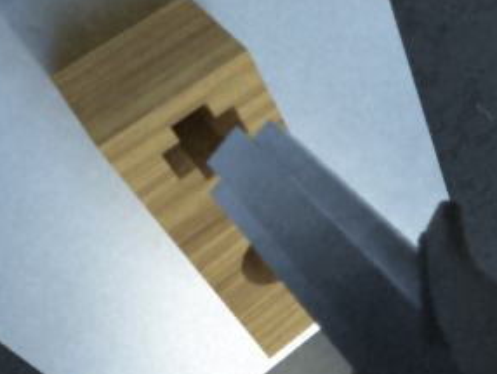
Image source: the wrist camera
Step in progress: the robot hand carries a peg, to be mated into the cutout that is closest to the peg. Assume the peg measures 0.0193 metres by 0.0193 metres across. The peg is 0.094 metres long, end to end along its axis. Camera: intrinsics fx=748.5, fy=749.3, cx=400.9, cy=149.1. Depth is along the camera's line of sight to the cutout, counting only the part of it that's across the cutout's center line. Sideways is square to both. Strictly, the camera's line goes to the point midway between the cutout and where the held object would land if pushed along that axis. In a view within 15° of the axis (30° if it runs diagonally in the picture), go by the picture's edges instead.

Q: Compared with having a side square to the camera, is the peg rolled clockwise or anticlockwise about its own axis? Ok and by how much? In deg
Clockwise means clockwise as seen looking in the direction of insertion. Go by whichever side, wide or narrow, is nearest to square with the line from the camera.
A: anticlockwise, 11°

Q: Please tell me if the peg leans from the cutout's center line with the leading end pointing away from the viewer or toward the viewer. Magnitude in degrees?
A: away, 6°

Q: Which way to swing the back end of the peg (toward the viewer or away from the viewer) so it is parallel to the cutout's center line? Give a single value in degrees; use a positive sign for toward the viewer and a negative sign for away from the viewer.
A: -6

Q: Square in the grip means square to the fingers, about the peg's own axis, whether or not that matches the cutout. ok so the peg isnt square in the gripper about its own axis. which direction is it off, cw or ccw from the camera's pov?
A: cw

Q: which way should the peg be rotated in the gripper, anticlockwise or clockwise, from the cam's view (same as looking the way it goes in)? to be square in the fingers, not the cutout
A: anticlockwise

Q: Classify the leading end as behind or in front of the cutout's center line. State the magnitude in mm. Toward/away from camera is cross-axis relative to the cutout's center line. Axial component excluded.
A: in front, 8 mm

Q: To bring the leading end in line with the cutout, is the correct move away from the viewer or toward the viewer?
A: away

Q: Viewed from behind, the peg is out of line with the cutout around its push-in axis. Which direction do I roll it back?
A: Clockwise

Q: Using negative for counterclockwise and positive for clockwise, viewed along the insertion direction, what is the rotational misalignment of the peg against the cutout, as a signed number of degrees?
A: -20°
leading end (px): (252, 163)
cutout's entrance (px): (206, 143)
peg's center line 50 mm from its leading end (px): (387, 304)
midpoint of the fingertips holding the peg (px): (401, 295)
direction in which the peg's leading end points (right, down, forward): [-0.57, -0.44, 0.69]
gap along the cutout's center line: 24 mm
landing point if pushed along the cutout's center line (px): (203, 110)
